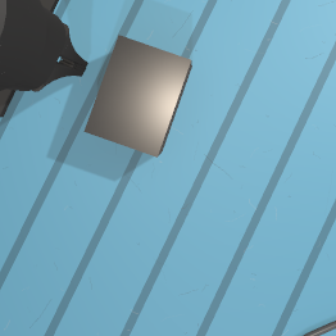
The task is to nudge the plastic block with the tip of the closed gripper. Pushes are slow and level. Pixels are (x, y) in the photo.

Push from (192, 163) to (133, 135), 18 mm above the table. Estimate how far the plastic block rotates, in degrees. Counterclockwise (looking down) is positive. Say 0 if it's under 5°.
-29
